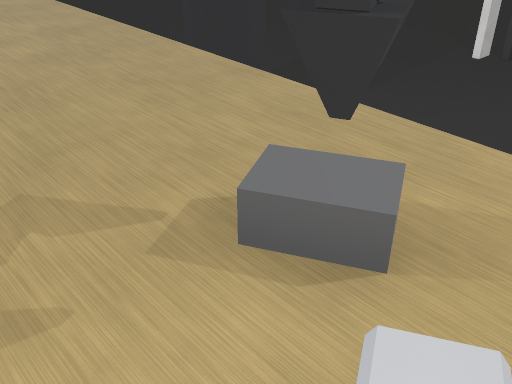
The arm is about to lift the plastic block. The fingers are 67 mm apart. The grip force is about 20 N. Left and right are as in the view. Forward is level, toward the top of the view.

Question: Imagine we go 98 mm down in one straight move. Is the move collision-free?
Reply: No.
